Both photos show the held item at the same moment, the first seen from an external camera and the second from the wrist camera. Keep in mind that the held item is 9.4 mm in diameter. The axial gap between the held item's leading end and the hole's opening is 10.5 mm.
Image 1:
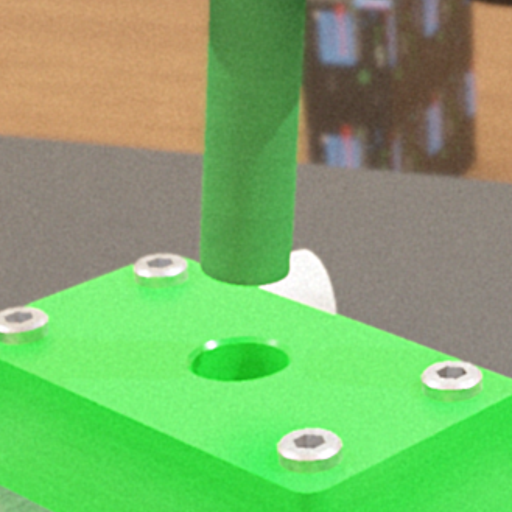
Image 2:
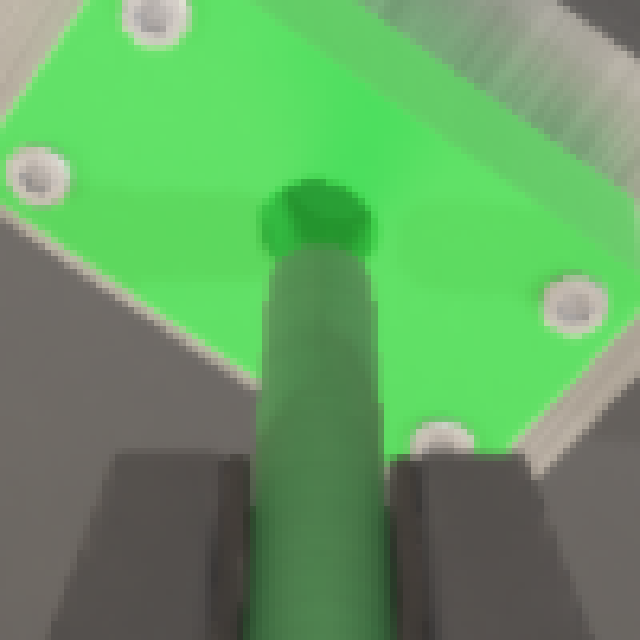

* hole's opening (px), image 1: [239, 358]
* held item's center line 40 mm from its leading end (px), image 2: [319, 597]
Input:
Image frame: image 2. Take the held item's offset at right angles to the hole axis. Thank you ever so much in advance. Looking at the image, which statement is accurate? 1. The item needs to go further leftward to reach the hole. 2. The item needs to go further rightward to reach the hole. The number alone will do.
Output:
1
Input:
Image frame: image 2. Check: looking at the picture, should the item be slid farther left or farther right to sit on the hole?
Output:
Farther left
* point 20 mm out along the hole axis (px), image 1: [224, 178]
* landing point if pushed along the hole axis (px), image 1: [252, 360]
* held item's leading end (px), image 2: [319, 293]
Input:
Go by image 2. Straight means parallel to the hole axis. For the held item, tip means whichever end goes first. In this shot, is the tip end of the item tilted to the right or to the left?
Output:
It's tilted to the left.
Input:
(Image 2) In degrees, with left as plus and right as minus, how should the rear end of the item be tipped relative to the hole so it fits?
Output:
+7°
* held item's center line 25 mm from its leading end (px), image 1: [256, 31]
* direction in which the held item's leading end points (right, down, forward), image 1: [-0.10, 0.86, 0.50]
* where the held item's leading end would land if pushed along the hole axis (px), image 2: [334, 237]
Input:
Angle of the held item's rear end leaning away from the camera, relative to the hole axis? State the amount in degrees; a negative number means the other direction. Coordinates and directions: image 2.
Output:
-2
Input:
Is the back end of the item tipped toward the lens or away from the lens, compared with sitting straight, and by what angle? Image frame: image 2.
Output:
Toward the lens, 2°
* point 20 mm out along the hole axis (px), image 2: [286, 347]
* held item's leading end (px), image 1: [245, 268]
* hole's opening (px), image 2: [317, 233]
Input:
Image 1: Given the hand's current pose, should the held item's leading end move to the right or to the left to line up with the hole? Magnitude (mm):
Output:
left, 1 mm
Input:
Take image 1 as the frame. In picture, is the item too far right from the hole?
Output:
Yes
